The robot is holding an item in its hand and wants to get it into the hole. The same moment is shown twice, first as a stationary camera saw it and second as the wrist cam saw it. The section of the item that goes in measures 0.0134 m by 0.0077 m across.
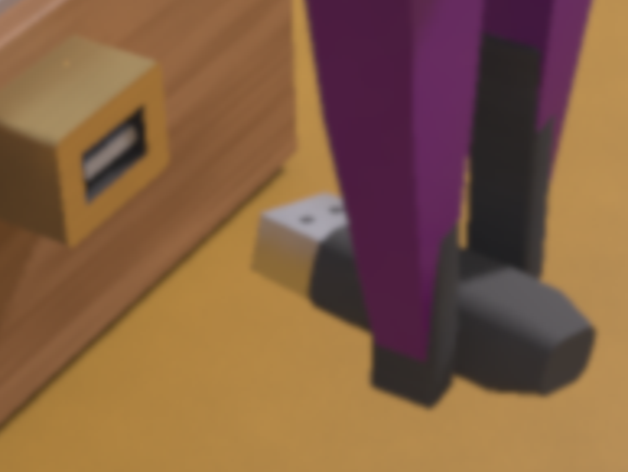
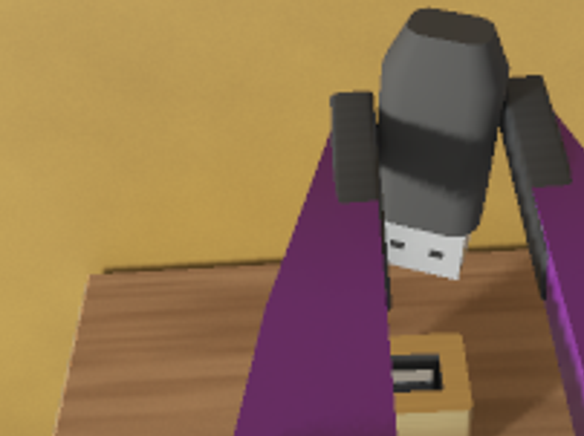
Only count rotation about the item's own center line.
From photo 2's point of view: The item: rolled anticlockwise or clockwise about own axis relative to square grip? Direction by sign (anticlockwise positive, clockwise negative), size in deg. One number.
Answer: -18

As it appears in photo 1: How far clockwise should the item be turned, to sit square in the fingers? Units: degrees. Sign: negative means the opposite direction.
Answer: -18

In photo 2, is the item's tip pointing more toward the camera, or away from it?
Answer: Away

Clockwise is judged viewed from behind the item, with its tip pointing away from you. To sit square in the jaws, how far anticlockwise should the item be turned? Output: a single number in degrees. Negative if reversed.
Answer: 18
